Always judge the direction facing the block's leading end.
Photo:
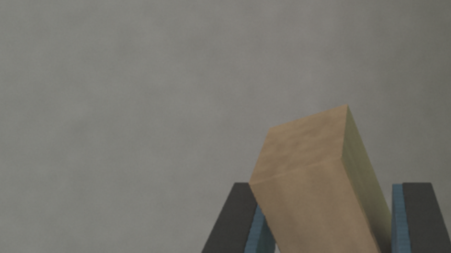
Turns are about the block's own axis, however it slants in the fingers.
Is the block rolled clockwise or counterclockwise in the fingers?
Clockwise
